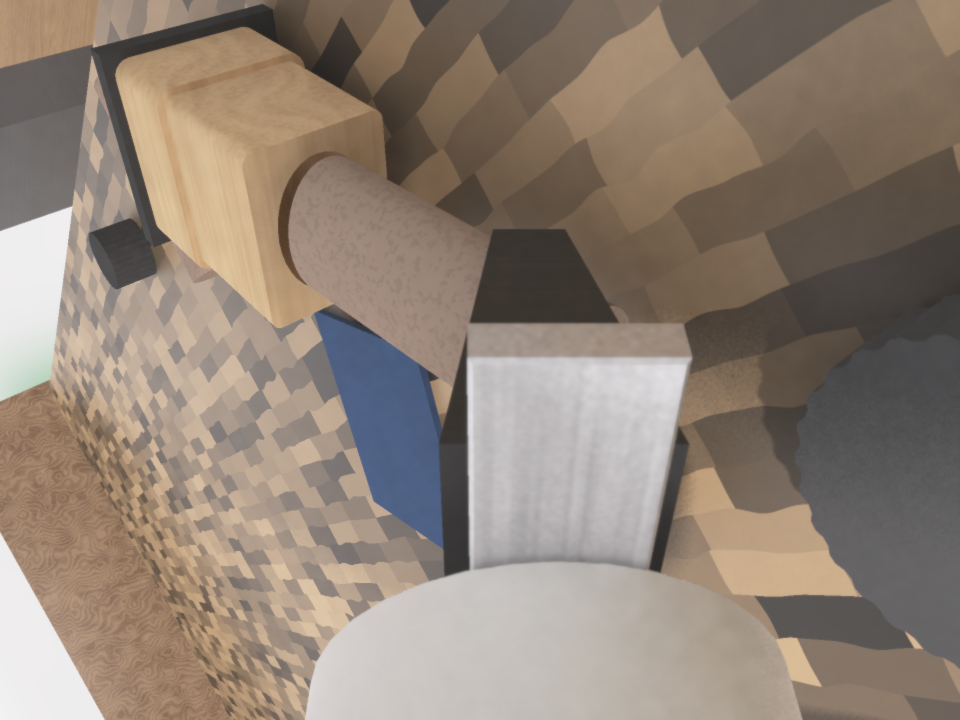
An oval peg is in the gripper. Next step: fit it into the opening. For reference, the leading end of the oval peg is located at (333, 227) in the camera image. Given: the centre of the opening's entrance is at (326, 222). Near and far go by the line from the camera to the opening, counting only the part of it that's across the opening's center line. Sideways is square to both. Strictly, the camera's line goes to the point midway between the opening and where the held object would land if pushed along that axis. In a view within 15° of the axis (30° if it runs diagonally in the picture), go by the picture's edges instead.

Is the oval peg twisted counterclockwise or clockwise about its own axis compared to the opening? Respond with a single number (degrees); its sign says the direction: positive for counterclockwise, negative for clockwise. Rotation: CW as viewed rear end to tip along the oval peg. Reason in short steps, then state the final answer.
Across its tip, its midline runs from (290, 248) to (374, 207)
Matched to the opening, that would run from (290, 248) to (374, 207)
So it's rolled about 0°
Answer: 0
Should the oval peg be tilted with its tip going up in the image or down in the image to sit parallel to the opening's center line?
up
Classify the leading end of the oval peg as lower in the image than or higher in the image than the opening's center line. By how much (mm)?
higher, 0.2 mm
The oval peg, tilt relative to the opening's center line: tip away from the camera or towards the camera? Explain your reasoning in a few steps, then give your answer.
If it were straight, the oval peg would be seen about 42° from end-on
It's seen about 45° from end-on
Its rear end leans 45 - 42 = 3° away from the camera, so its tip points towards the camera
Answer: towards
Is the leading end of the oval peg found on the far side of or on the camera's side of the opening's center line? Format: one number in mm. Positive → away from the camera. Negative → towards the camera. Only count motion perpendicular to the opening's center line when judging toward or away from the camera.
-4.0
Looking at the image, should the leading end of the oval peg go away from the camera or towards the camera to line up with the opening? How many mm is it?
away, 4.0 mm
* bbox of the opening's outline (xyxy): [278, 151, 371, 287]
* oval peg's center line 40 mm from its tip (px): (447, 298)
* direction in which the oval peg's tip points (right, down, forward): [-0.70, -0.47, 0.54]
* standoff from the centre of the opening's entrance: 7.5 mm
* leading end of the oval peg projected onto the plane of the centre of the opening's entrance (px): (316, 214)
